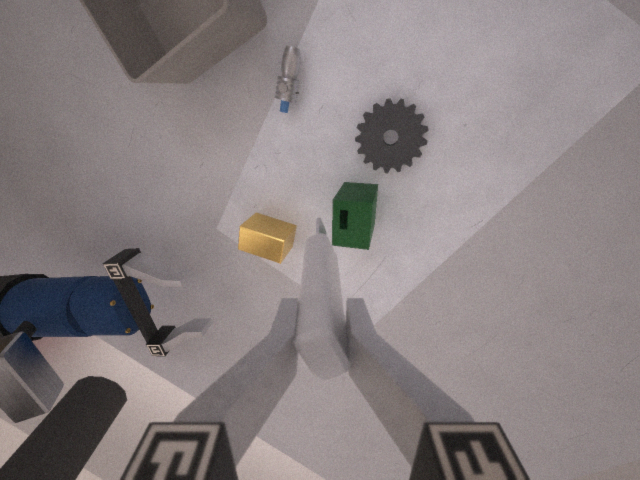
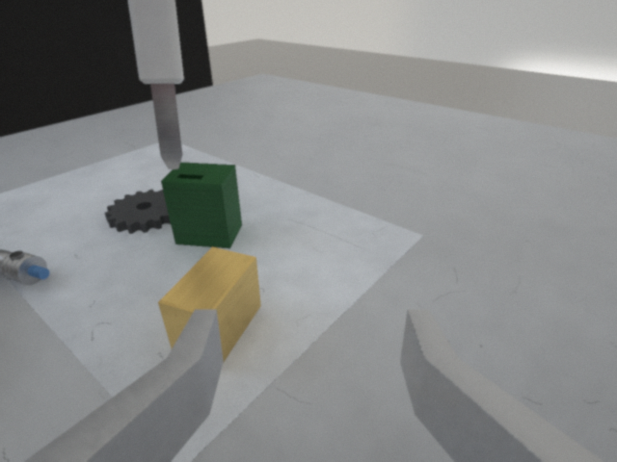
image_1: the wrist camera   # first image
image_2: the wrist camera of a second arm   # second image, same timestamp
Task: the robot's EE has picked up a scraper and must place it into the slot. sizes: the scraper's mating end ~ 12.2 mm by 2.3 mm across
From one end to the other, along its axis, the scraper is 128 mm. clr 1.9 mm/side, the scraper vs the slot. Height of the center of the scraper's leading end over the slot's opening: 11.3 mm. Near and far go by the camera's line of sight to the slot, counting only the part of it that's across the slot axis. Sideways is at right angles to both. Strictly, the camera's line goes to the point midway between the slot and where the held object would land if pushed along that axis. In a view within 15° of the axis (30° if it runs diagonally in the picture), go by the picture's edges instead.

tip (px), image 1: (321,221)
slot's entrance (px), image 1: (343,220)
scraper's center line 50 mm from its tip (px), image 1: (321,252)
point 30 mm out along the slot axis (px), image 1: (335,237)
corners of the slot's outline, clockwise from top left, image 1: (339,209), (347,210), (347,230), (339,229)
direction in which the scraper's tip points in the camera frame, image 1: [0.00, -0.42, 0.91]
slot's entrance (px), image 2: (190,176)
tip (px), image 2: (173,169)
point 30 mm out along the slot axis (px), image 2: (181,129)
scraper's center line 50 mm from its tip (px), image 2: (161,77)
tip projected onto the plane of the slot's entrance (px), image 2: (177,186)
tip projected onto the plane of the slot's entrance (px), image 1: (324,215)
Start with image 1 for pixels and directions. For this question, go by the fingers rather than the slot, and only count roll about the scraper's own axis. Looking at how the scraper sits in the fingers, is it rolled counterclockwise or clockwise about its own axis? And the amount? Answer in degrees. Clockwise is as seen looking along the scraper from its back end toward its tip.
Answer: counterclockwise, 24.0°
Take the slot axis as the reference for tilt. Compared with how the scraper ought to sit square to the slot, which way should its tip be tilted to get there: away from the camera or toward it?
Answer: Toward it
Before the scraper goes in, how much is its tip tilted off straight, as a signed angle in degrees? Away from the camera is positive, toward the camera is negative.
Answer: +9.1°
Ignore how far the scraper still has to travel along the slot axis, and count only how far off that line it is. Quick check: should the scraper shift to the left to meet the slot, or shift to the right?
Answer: It should shift to the right.
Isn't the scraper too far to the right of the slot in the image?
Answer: No
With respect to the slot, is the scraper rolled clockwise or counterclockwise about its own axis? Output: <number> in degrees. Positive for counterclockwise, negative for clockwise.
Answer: 24.0
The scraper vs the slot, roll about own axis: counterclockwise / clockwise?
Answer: counterclockwise
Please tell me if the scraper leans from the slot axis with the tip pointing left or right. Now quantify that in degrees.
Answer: left, 12.0°
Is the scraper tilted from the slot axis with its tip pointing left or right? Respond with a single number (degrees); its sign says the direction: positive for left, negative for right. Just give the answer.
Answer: 12.0
